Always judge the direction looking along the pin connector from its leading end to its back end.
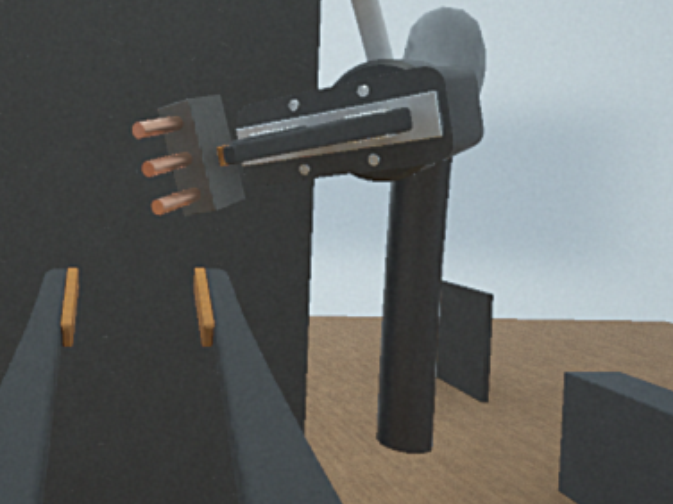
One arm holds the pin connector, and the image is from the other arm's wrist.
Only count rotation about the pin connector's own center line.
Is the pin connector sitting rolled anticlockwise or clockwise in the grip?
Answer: anticlockwise
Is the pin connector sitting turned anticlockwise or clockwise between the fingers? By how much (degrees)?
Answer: anticlockwise, 4°
